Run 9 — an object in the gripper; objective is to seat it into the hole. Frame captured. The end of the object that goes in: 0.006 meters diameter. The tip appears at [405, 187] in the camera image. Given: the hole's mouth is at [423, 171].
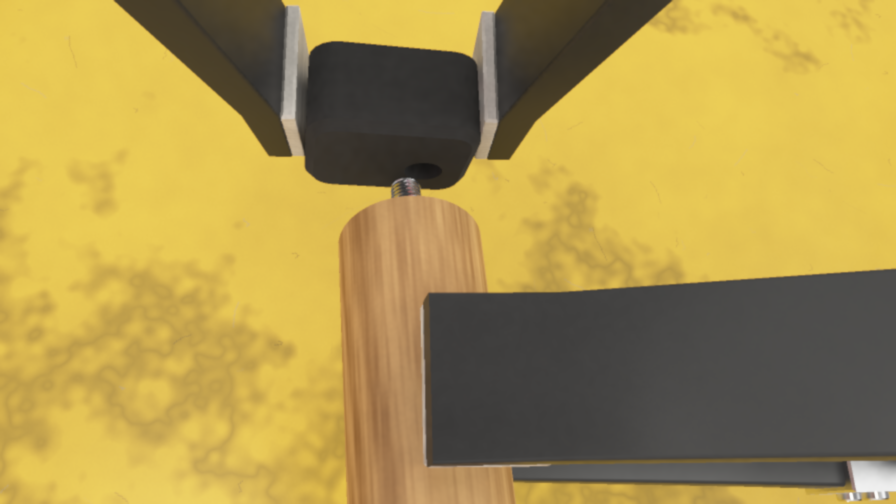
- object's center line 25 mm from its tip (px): [413, 289]
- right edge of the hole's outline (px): [442, 171]
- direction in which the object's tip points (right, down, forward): [-0.09, -0.77, 0.63]
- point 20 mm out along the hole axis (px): [425, 269]
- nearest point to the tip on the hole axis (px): [423, 179]
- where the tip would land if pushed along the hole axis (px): [405, 179]

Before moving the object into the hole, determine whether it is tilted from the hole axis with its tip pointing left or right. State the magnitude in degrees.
3° left

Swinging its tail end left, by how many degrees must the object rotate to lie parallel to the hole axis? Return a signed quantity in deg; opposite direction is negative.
3

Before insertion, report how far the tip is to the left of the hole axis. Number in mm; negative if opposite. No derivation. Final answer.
3

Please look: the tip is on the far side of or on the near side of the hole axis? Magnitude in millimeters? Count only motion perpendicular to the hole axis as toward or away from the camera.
3 mm to the far side

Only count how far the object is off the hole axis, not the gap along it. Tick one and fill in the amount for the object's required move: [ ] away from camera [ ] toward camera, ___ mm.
Toward camera, 3 mm

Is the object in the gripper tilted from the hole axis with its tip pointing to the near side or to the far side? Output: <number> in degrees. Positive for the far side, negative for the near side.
20

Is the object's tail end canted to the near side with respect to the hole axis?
yes
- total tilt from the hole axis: 20°
